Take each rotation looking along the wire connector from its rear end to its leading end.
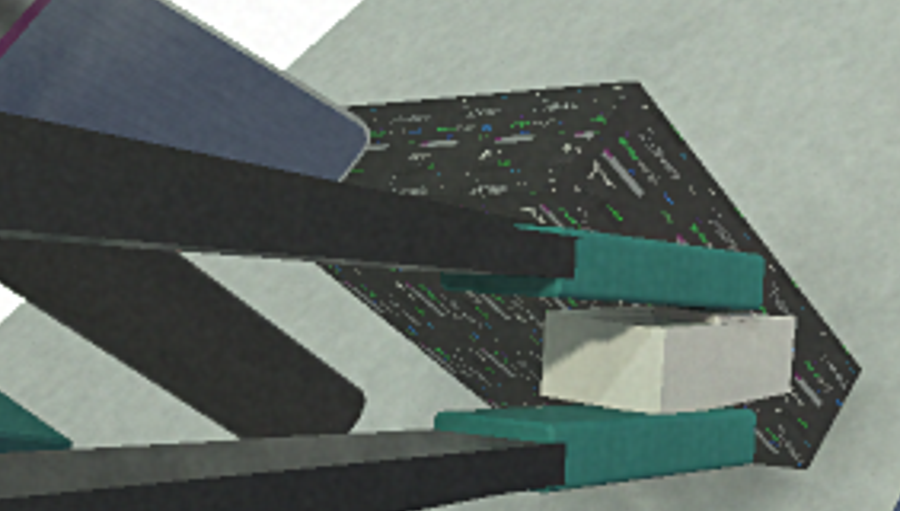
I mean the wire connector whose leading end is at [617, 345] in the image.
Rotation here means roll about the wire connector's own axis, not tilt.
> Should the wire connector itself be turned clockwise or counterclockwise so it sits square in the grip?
clockwise
